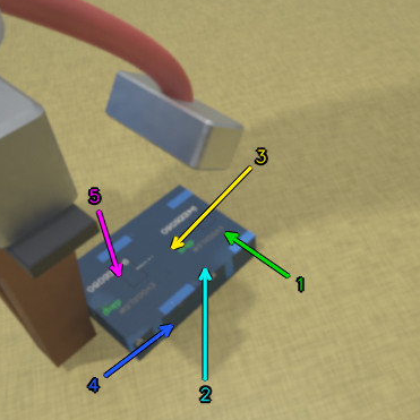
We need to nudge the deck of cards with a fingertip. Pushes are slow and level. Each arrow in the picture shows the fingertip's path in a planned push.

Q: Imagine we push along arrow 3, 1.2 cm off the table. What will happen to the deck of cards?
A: It slides along with almost no turn.
